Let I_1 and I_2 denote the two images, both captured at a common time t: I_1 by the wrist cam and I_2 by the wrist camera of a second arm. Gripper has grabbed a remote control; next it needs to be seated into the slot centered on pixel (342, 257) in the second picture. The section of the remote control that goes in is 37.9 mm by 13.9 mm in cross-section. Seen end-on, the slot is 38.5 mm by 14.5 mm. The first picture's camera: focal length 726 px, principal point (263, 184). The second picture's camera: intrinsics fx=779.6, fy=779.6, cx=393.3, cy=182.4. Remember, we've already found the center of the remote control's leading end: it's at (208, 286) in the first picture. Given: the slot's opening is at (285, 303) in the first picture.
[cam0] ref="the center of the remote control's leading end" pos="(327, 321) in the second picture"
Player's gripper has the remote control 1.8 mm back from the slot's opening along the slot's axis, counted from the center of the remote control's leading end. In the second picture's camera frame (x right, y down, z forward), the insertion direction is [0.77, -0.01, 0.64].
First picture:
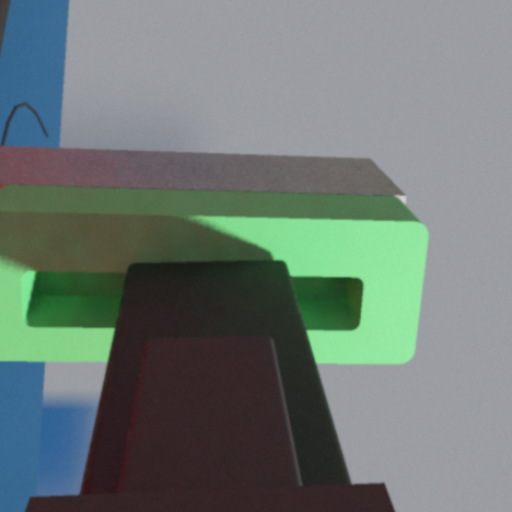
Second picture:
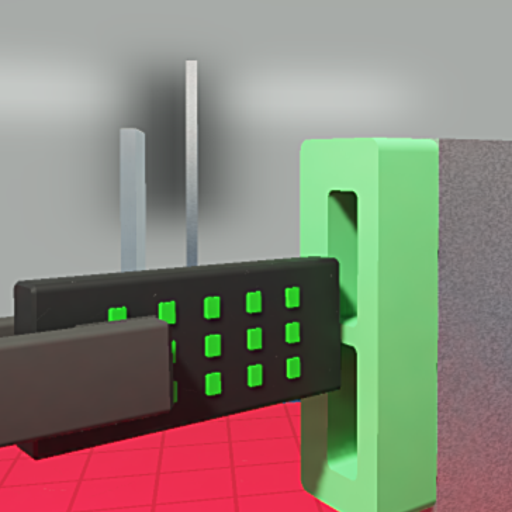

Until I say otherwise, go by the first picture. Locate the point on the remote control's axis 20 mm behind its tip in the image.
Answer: (209, 327)
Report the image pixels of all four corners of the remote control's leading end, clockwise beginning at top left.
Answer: (130, 264), (284, 261), (282, 307), (132, 311)
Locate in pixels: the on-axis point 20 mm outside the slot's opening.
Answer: (295, 341)
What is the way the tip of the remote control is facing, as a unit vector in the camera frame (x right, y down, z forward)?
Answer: [-0.09, -0.30, 0.95]
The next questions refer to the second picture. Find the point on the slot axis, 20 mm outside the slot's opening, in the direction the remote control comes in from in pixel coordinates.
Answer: (282, 263)
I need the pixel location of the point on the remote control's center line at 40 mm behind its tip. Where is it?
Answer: (202, 341)
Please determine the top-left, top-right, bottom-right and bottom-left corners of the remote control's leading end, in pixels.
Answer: (313, 257), (339, 260), (341, 388), (315, 380)
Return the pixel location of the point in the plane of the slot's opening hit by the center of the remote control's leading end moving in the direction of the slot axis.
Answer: (332, 320)
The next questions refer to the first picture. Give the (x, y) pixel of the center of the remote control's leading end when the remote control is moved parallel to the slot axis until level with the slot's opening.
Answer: (208, 283)
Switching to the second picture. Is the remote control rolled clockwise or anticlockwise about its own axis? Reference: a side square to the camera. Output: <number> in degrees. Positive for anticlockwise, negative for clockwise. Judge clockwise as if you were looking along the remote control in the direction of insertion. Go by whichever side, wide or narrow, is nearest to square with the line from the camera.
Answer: -12
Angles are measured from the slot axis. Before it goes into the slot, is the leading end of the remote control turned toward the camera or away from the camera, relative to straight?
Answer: away
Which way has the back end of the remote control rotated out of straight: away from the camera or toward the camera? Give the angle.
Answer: Toward the camera, 2°
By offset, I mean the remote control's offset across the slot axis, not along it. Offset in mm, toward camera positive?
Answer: -9 mm
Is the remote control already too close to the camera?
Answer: No
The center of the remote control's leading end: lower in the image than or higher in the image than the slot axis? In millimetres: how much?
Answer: lower, 18 mm
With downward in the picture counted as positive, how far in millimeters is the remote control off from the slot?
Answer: +18 mm
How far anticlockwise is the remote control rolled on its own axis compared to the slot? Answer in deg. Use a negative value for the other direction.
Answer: 2
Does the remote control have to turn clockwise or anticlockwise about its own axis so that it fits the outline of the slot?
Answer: clockwise
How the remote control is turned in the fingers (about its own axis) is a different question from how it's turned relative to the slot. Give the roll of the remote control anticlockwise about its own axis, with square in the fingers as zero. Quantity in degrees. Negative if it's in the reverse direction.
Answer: 0
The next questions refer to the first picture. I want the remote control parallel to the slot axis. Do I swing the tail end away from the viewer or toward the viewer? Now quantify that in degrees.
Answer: toward, 2 degrees
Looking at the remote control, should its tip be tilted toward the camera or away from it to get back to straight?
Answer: away
